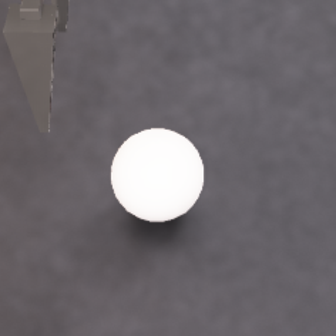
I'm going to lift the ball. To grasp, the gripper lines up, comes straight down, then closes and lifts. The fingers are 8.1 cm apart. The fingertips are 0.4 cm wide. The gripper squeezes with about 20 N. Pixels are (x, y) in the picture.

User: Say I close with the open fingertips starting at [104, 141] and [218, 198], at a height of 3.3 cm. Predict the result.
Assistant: It's held firmly, and lifts cleanly.
